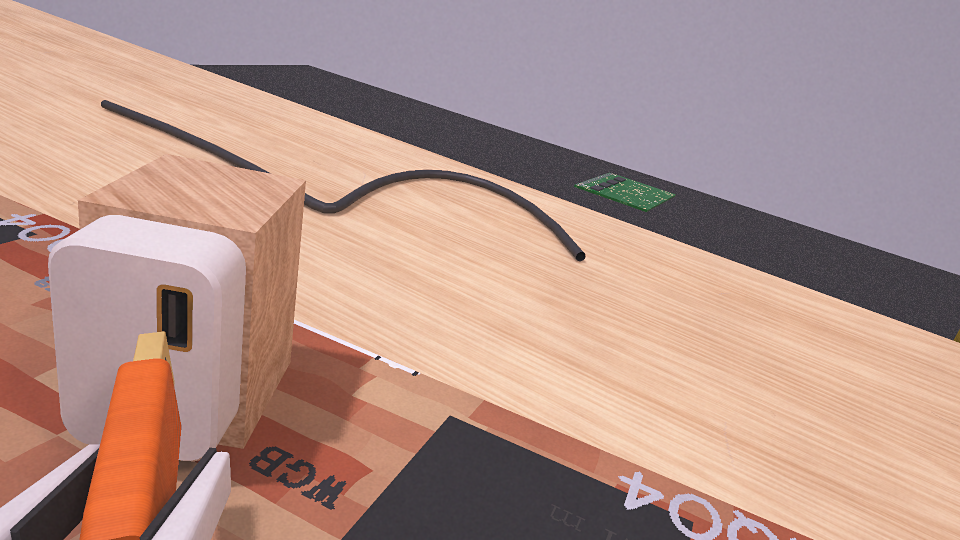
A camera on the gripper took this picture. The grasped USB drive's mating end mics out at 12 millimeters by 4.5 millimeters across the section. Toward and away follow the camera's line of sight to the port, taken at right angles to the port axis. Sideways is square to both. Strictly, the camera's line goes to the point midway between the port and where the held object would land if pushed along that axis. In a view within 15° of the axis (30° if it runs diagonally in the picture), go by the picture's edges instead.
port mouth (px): (174, 318)
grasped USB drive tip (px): (157, 359)
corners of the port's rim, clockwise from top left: (161, 288), (187, 293), (187, 348), (162, 343)
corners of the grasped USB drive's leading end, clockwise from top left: (138, 333), (165, 330), (175, 383), (149, 387)
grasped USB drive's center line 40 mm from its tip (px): (131, 524)
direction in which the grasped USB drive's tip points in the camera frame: [-0.33, -0.45, 0.83]
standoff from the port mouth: 8.6 mm
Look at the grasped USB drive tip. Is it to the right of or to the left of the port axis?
right
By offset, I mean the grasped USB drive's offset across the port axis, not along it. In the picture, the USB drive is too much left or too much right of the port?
Too much right
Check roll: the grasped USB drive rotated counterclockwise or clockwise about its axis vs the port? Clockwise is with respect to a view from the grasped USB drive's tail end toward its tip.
counterclockwise
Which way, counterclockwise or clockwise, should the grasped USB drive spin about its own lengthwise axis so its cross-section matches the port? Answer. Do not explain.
clockwise
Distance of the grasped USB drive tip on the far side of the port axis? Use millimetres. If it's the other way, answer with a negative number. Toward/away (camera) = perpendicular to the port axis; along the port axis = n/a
+2.9
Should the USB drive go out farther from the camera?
No
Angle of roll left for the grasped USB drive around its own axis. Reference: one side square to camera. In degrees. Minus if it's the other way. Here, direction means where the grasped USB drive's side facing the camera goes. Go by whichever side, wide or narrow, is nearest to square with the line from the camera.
+15
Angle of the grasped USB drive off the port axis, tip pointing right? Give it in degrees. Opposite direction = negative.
-17
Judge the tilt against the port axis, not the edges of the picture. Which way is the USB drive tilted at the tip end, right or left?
Left
